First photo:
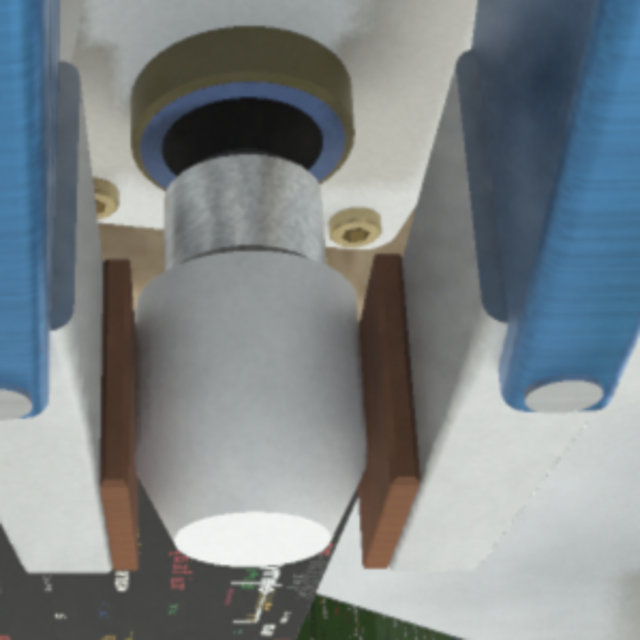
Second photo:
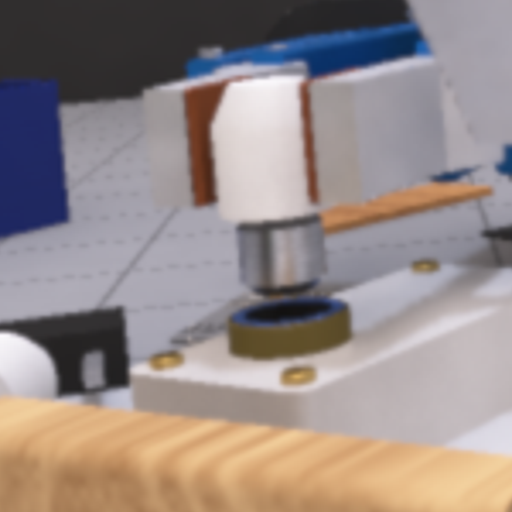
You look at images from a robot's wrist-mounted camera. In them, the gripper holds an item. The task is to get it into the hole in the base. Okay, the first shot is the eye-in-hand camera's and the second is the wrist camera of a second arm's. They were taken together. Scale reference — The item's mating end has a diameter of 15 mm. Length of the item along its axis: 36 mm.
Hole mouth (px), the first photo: (241, 147)
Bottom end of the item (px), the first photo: (241, 182)
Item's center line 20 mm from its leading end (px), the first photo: (247, 368)
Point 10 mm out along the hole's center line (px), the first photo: (244, 236)
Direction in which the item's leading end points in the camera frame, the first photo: [0.02, -0.91, 0.40]
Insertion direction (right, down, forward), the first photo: [0.02, -0.91, 0.40]
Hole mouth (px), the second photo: (288, 311)
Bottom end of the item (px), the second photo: (285, 289)
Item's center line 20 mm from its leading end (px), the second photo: (275, 175)
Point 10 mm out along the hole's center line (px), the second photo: (283, 254)
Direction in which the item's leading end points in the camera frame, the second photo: [0.08, 1.00, 0.05]
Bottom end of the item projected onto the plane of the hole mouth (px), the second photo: (287, 311)
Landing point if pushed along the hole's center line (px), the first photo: (240, 148)
